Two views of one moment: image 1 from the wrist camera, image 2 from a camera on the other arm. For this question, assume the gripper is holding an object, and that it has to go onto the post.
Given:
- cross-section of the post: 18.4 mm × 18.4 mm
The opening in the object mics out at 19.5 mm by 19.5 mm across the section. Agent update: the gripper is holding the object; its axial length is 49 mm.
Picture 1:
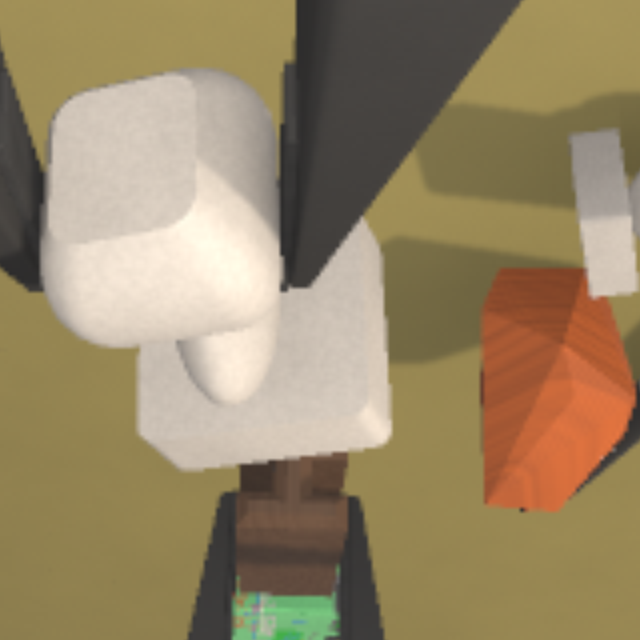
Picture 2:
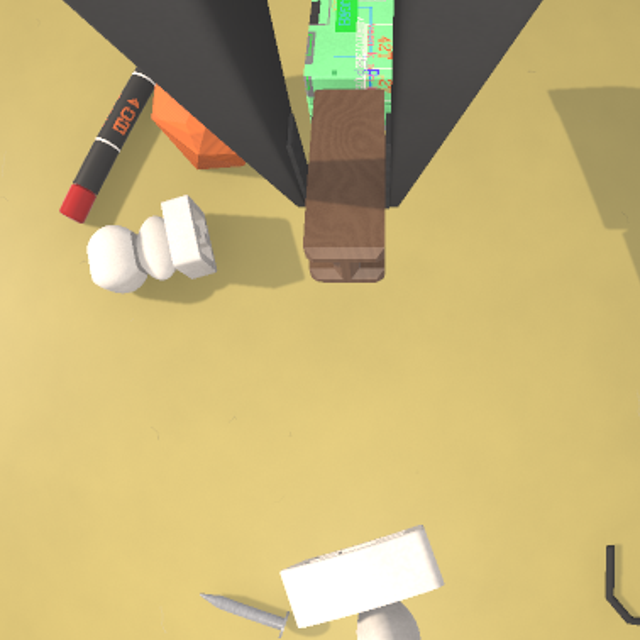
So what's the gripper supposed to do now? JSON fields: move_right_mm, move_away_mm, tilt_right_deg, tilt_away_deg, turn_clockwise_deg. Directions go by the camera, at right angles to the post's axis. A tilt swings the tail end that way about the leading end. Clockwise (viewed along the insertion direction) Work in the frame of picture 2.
{"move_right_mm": -3.3, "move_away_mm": 6.6, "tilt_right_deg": -18, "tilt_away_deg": 2, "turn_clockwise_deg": 3}
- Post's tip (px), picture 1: (293, 472)
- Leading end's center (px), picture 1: (277, 354)
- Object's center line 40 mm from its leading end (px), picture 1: (156, 200)
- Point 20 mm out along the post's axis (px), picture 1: (297, 429)
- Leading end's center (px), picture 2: (357, 546)
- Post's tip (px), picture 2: (345, 271)
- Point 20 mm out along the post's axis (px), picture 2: (343, 353)
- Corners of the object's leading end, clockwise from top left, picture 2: (277, 571), (304, 559), (422, 523), (424, 528)
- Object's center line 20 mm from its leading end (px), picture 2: (389, 637)
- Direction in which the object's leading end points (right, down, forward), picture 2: [-0.32, -0.84, 0.44]
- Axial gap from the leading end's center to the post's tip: 62.2 mm
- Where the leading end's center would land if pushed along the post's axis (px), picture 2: (360, 260)
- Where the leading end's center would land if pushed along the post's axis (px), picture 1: (270, 508)
